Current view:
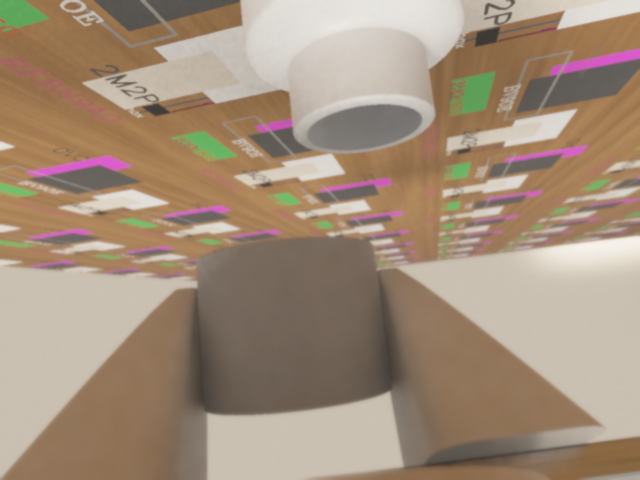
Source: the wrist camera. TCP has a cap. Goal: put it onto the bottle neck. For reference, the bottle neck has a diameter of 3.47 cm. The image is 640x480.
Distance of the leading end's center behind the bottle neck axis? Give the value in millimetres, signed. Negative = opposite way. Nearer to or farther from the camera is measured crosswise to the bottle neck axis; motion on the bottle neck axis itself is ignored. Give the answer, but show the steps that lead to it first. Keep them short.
Leading end at (286, 255), bottle neck at (363, 129)
Gap along the axis ≈ 29.4 mm
Pushed straight on, it lands at (274, 135)
Its miss has a component of 4.8 px toward the viewer
Scale that way ≈ 1.54 px/mm
Offset = 4.8 / 1.54 = 3.1 mm
Answer: -3.1

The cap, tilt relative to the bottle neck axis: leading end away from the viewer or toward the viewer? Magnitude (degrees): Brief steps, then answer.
Leading end at (286, 255)
30 mm back along its center line: (298, 390)
If it were straight, that would be at (298, 389)
The difference has a component of 1.1 px toward the viewer
At about 0.86 px/mm, that's 1.1 / 0.86 = 1.3 mm
Its tail end leans asin(1.3 / 30) = 2° that way, so its leading end points away from the viewer
Answer: Away, 2°

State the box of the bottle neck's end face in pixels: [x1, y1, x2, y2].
[296, 99, 432, 153]

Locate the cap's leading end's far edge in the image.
(294, 267)

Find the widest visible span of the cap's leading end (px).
178 px

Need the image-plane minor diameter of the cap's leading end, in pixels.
30 px

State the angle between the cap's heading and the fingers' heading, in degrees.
26°

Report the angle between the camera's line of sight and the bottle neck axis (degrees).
69°
